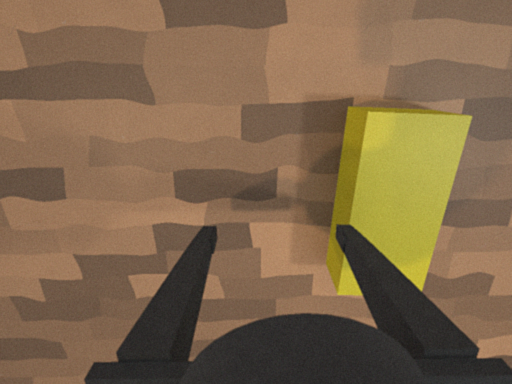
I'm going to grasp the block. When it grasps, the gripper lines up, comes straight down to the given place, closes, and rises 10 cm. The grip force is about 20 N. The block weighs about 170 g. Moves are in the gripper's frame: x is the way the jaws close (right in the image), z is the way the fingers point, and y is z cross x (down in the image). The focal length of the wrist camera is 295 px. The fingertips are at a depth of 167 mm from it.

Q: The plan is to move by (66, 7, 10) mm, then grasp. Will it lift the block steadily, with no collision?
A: Yes.
